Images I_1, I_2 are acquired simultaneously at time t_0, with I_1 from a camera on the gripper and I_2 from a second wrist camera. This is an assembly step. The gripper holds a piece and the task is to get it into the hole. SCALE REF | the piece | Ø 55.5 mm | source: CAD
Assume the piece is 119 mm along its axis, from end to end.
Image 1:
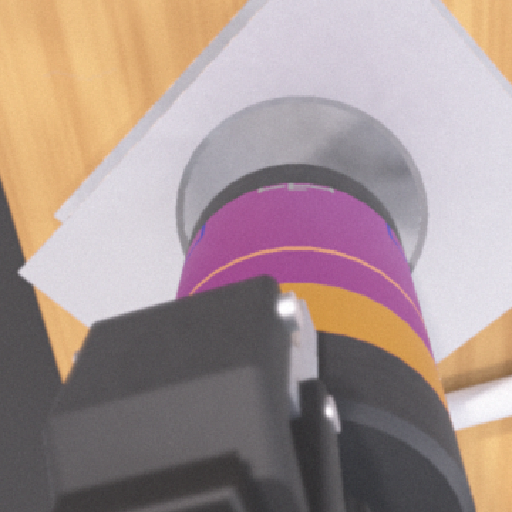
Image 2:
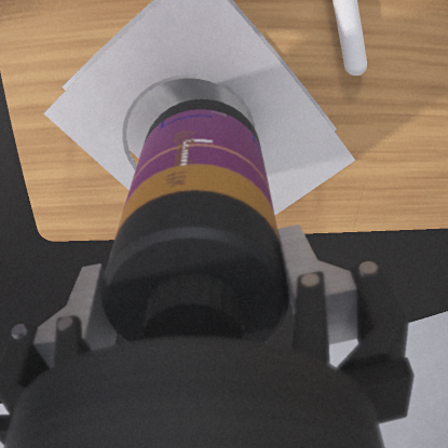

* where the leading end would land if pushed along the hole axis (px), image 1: (297, 246)
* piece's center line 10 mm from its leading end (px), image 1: (296, 284)
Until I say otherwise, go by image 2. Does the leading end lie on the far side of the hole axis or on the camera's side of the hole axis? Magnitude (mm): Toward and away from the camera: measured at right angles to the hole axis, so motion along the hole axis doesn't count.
far side, 1.8 mm
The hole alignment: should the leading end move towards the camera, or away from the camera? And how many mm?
towards, 1.8 mm
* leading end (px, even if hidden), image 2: (202, 152)
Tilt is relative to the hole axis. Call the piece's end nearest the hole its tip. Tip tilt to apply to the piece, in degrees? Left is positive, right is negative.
+2°
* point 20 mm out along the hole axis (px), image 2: (188, 157)
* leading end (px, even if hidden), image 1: (295, 267)
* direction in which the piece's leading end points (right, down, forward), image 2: [0.04, -0.55, 0.83]
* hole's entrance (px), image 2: (188, 138)
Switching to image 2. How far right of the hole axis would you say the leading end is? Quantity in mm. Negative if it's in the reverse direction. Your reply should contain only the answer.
+6.4
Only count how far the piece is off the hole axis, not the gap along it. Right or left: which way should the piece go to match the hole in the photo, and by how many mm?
Left, 6.4 mm
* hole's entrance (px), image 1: (301, 223)
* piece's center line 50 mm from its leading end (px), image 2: (199, 207)
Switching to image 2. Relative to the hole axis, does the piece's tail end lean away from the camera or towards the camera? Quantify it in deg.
towards, 2 deg
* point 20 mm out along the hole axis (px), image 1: (299, 257)
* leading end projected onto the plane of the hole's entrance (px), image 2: (201, 141)
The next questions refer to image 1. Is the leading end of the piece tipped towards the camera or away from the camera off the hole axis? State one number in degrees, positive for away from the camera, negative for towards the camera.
+3
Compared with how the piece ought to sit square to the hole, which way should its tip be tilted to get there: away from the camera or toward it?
Toward it
